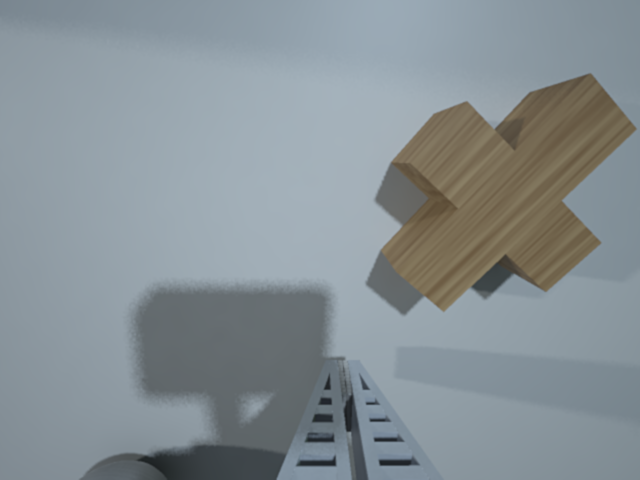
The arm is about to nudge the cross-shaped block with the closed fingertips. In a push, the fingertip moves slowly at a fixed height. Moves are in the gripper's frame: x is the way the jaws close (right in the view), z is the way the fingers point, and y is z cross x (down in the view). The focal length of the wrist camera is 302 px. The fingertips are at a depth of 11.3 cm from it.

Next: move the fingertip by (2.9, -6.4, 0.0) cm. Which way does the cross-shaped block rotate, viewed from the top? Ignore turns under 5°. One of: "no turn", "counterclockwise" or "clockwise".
clockwise

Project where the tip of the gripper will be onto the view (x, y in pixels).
(437, 210)

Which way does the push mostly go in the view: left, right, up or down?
up

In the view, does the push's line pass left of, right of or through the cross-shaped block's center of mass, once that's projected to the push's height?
Left of it
